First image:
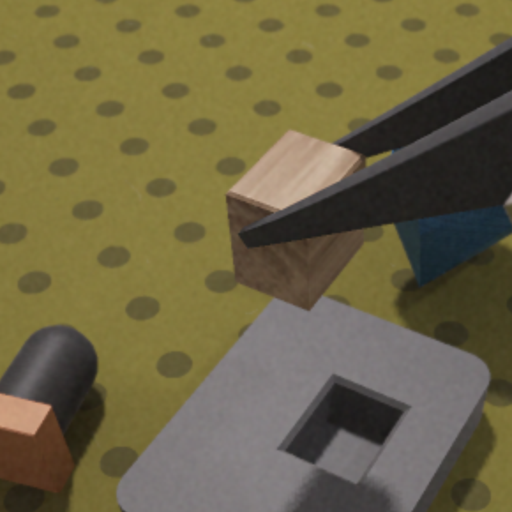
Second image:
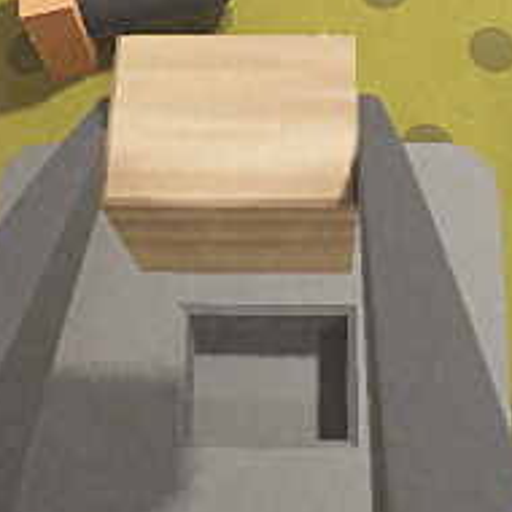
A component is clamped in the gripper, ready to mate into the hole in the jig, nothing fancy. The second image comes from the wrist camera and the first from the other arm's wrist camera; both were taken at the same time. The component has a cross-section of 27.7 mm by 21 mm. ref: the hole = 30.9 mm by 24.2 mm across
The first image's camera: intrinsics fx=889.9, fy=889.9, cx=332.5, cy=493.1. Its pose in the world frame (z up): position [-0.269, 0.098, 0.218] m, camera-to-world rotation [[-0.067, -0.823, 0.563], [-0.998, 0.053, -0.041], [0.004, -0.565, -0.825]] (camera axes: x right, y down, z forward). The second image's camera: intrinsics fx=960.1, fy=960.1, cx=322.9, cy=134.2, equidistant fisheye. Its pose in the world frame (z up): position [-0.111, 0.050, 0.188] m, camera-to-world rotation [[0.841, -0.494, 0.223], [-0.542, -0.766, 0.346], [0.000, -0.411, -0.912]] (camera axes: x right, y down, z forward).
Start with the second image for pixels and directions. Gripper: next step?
Shift the component 14.1 mm toward the bottom of the picture. Then guide it straight in.
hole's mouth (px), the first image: (345, 427)
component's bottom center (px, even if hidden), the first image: (300, 265)
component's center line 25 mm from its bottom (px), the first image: (297, 180)
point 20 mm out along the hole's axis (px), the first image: (346, 383)
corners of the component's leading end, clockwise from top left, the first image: (293, 223), (359, 247), (308, 310), (239, 283)
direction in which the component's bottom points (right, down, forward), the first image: [0.00, 0.56, 0.83]
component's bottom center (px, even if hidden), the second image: (248, 200)
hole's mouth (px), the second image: (265, 375)
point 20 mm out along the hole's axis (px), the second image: (258, 355)
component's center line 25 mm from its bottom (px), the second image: (232, 122)
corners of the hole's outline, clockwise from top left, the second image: (186, 311), (348, 313), (349, 439), (181, 437)
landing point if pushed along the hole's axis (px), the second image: (269, 302)
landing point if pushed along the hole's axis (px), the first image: (305, 408)
